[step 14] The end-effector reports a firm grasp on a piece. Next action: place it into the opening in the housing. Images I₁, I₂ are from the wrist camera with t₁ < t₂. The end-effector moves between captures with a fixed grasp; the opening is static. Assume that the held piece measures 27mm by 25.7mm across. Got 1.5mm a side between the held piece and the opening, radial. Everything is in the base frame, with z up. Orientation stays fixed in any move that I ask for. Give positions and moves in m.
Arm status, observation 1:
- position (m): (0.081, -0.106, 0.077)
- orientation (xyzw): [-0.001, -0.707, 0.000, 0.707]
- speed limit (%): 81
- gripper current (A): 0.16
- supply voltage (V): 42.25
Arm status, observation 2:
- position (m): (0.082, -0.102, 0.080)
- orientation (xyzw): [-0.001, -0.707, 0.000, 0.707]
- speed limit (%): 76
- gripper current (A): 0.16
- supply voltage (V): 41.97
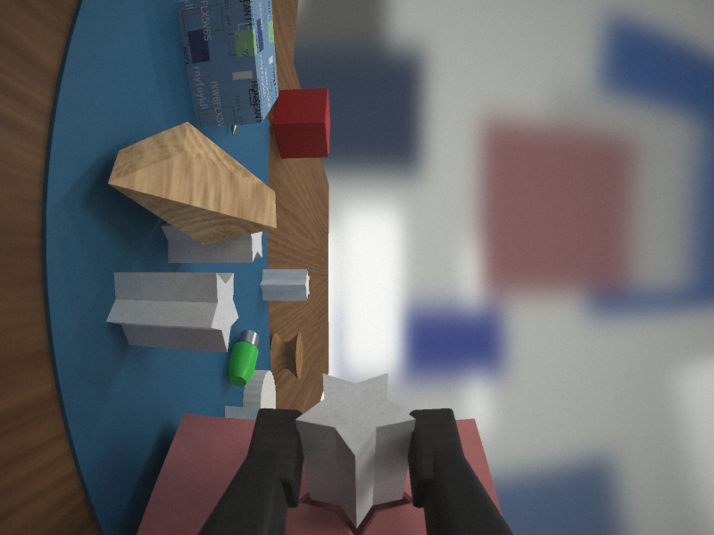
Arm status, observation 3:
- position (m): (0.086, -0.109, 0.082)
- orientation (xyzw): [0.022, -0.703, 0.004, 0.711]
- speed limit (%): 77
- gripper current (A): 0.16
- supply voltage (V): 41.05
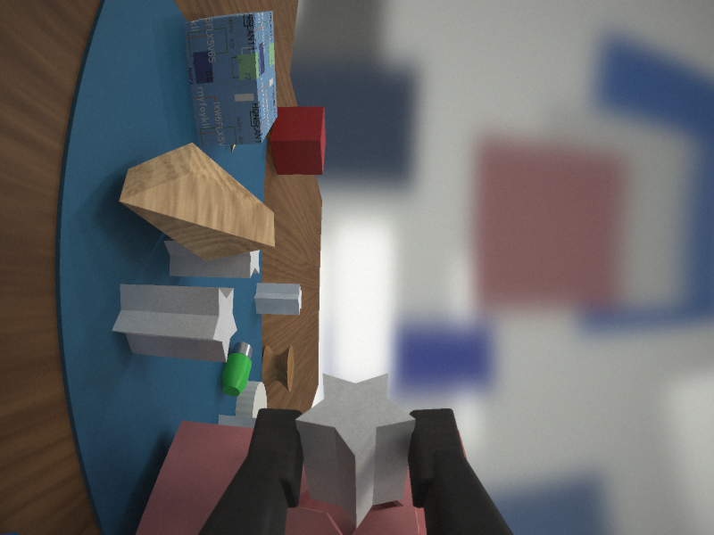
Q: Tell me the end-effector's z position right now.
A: 0.082 m
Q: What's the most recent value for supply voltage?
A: 41.05 V
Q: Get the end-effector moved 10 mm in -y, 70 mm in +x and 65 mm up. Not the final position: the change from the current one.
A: (0.070, -0.010, 0.065)
